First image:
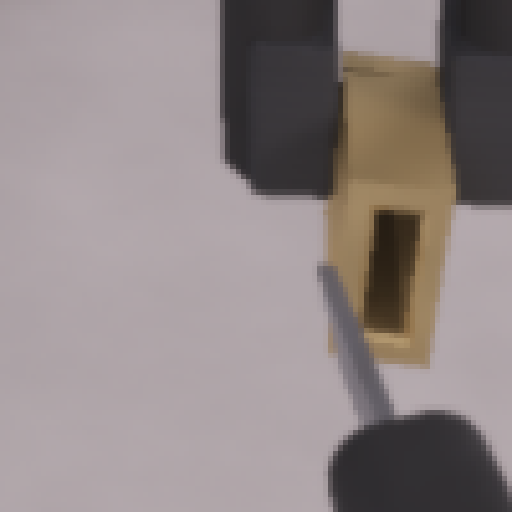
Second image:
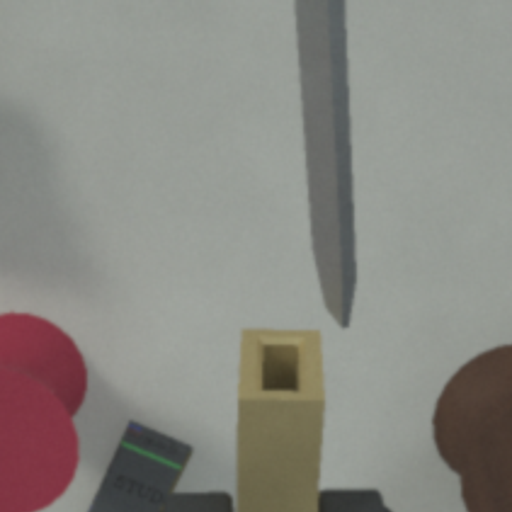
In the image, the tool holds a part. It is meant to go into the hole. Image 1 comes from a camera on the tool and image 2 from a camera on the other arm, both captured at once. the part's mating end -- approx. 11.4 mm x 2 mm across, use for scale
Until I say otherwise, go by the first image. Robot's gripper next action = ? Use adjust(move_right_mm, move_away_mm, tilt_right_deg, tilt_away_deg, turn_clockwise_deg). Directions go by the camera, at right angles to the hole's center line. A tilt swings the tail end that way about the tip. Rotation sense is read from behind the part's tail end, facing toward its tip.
adjust(7.3, 1.6, -8, 3, 19)
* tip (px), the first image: (327, 292)
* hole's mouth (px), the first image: (390, 276)
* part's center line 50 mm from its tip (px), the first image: (403, 484)
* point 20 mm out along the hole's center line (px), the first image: (397, 352)
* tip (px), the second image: (336, 317)
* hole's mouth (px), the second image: (281, 362)
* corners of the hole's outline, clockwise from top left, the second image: (263, 339), (299, 339), (300, 388), (262, 387)
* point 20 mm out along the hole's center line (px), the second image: (286, 223)
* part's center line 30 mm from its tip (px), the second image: (323, 89)
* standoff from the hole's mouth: 7.3 mm
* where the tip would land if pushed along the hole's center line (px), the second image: (333, 365)
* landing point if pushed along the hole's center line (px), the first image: (326, 265)
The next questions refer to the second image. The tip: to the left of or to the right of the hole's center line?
right
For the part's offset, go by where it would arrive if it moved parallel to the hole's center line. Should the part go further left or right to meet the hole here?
left
